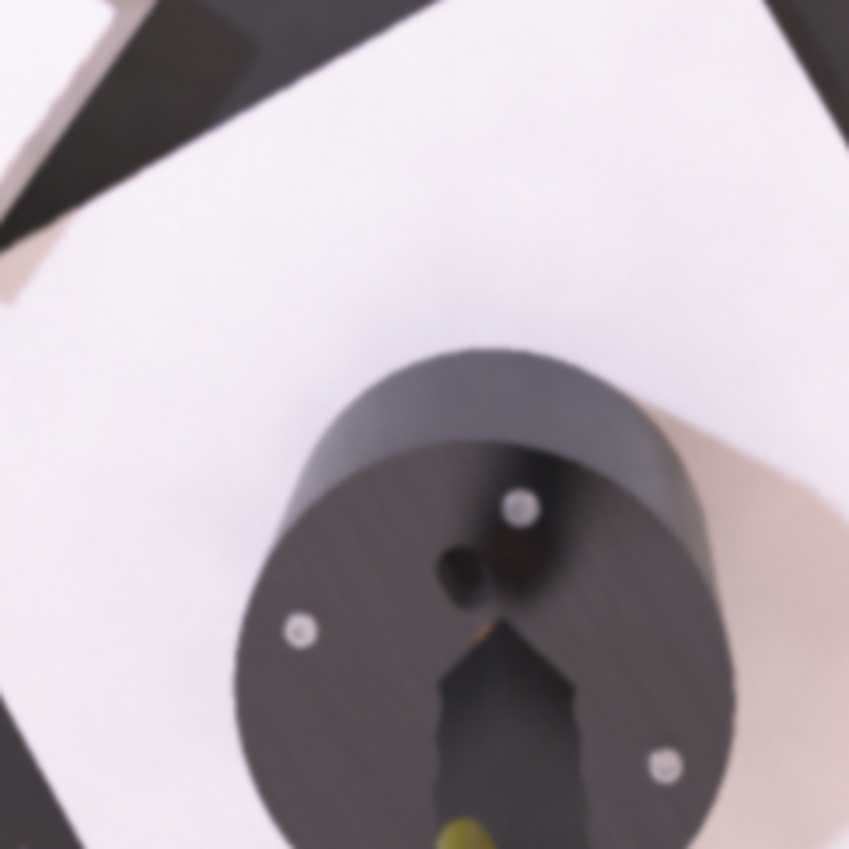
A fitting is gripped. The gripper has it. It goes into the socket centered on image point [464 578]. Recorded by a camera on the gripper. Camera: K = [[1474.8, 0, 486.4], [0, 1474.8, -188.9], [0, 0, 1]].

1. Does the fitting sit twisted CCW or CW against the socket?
It sits twisted 16° CCW.
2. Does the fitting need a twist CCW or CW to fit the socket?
It needs a 16° twist CW.
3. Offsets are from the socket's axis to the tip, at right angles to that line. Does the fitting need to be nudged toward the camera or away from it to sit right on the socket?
Toward it
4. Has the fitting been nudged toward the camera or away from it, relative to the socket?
Away from it
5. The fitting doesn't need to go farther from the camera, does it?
No, it doesn't.
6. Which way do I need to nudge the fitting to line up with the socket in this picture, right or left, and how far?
Left, 6.1 mm
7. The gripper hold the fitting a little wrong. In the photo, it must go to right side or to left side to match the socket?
Left side
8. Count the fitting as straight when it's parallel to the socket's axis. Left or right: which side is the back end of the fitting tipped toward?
Right
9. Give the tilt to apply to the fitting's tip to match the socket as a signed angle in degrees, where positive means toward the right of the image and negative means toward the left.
+4°
